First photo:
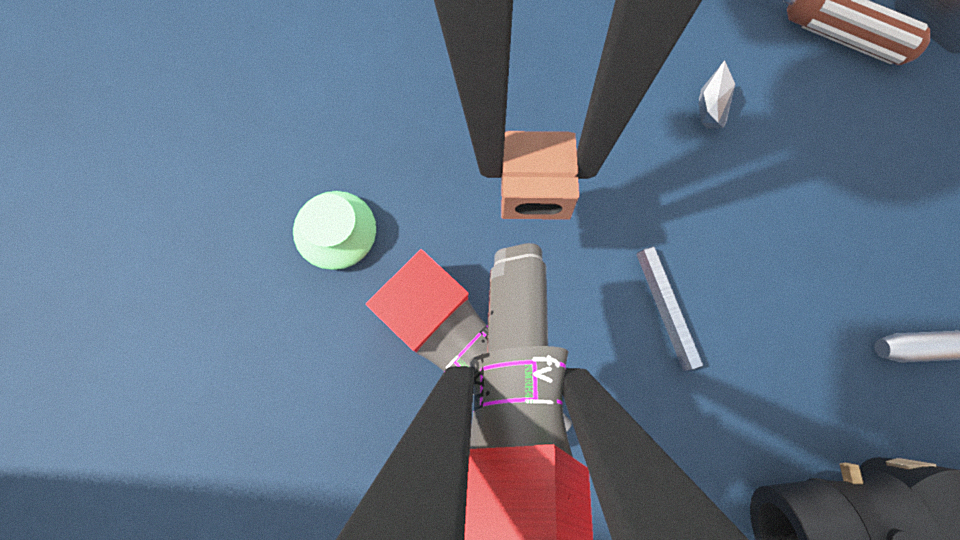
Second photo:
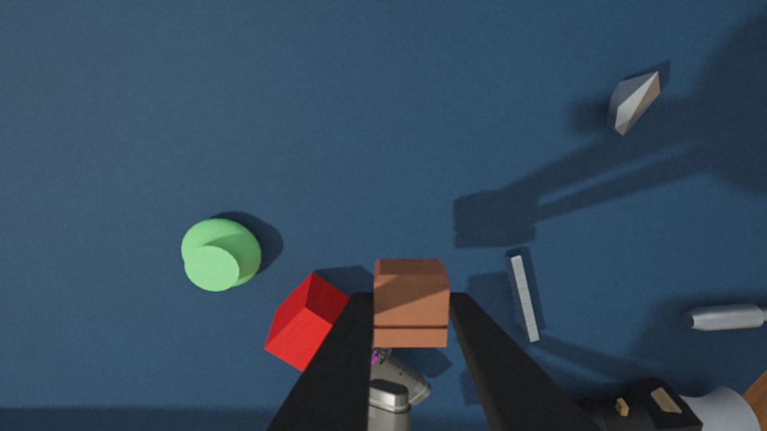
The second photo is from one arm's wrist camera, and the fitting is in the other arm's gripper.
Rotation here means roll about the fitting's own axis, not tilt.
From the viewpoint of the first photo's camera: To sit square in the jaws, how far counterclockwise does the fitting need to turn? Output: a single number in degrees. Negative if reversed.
-25.8

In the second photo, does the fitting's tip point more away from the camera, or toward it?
Toward

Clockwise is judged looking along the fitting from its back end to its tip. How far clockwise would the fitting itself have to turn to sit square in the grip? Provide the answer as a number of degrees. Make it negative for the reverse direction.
25.8

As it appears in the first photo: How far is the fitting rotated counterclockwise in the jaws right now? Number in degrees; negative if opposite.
25.8

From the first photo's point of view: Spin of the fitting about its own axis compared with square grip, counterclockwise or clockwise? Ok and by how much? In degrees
Counterclockwise, 25.8 degrees
